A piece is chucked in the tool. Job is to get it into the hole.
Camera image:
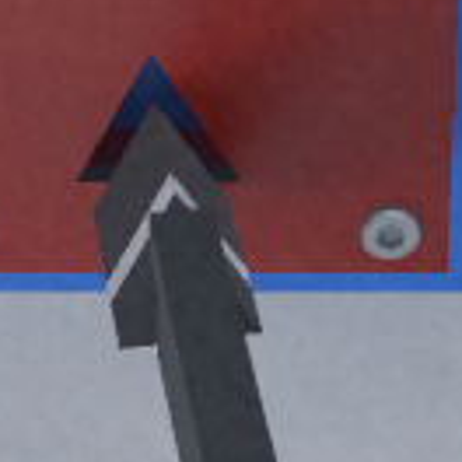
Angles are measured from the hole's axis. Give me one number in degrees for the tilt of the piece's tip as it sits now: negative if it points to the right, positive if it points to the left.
+11°
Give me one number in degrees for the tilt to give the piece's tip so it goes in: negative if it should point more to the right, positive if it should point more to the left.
-11°
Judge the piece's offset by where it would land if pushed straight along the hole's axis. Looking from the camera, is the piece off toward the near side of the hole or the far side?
Far side
